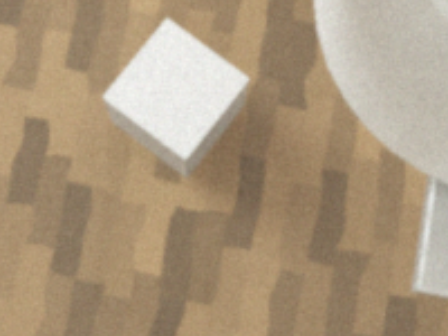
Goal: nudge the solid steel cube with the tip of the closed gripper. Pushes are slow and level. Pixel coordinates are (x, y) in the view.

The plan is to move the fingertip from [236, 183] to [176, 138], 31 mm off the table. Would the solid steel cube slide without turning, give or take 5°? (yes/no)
no
